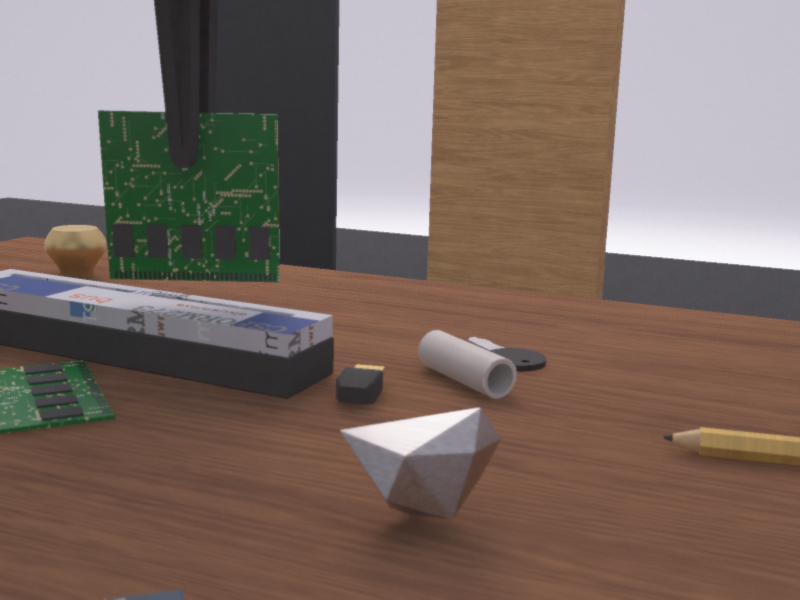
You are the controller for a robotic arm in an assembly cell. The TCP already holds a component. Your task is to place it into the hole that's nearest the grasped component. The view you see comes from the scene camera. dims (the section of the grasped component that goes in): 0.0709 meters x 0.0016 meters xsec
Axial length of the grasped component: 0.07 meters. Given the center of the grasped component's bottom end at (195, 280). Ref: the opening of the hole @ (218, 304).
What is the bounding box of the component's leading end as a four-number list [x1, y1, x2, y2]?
[113, 278, 276, 282]

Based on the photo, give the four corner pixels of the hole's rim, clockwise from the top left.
(146, 295), (152, 293), (295, 314), (290, 316)

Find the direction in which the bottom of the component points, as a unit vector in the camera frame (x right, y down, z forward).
[-0.03, 0.95, 0.31]

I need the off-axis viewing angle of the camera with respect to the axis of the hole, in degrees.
77°

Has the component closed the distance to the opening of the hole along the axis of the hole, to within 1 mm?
no

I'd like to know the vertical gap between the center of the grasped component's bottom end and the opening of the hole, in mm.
10 mm

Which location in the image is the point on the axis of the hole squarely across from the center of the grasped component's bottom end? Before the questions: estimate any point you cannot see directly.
(218, 280)

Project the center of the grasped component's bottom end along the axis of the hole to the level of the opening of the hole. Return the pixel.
(195, 304)

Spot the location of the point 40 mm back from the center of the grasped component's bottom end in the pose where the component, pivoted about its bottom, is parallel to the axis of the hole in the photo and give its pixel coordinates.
(193, 185)

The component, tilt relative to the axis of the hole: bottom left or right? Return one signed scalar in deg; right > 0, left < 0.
1

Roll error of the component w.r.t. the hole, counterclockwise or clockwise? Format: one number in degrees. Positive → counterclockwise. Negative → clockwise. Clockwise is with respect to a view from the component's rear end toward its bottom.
26

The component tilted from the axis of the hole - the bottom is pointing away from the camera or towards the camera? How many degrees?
away, 5°

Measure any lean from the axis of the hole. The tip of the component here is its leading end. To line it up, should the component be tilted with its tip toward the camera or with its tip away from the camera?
Tilt it 5° with its tip toward the camera.

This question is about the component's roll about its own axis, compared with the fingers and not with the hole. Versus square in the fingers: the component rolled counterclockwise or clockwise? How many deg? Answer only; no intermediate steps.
counterclockwise, 26°

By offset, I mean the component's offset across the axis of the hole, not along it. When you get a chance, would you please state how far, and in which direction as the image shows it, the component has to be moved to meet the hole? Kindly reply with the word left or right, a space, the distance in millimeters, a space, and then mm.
right 10 mm

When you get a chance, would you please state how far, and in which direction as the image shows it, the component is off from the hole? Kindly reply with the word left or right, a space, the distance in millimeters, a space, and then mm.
left 10 mm
